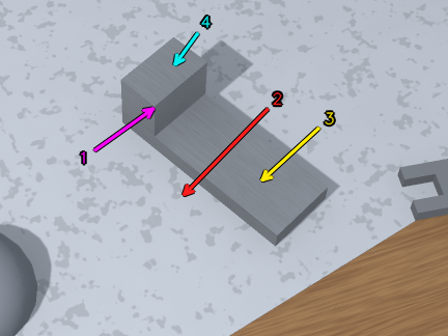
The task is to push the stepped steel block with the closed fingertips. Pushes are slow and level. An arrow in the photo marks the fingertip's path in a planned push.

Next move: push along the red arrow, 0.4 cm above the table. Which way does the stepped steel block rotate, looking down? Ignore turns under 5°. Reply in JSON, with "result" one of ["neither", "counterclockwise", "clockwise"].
{"result": "clockwise"}
